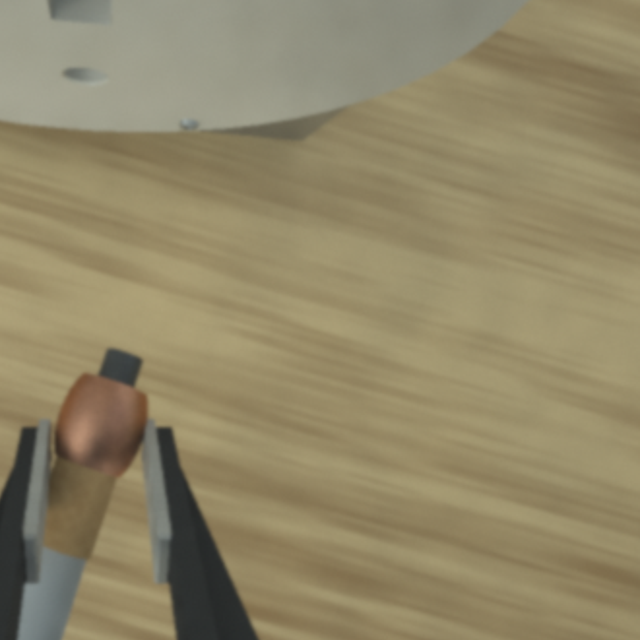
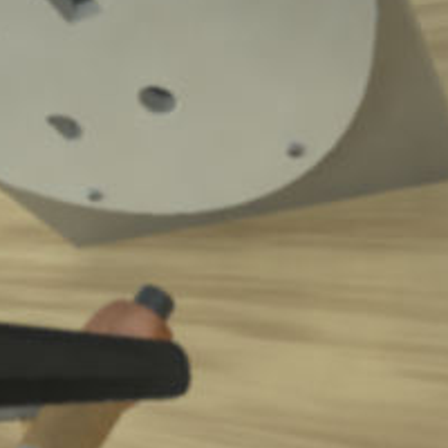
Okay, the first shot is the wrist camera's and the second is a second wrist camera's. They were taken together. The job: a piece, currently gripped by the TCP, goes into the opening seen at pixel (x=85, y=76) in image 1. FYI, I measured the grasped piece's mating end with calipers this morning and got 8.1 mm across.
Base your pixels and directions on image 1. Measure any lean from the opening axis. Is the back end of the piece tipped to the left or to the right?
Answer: left
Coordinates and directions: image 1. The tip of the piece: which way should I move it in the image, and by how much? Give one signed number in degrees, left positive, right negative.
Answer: 14°
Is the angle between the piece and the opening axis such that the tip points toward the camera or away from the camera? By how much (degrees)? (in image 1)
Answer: Away, 13°
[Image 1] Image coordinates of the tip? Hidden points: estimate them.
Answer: (125, 354)
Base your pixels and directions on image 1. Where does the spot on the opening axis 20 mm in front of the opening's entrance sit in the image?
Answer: (76, 173)
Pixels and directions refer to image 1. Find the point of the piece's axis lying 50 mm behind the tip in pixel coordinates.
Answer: (43, 595)
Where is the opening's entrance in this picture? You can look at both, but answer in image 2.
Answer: (157, 101)
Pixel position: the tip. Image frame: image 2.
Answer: (158, 296)
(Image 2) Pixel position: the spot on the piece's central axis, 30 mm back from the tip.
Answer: (80, 415)
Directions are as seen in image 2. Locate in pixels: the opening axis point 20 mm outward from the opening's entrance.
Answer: (141, 167)
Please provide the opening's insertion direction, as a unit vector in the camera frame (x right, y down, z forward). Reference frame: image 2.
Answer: [0.11, -0.92, 0.37]
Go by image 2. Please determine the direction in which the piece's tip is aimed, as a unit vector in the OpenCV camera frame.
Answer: [0.41, -0.81, 0.42]
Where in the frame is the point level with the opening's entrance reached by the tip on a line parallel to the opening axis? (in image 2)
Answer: (203, 87)
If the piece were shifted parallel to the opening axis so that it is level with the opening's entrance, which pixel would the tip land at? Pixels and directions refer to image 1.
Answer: (151, 82)
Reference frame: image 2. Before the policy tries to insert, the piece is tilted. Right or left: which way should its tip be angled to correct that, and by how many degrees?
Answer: Left, 19 degrees
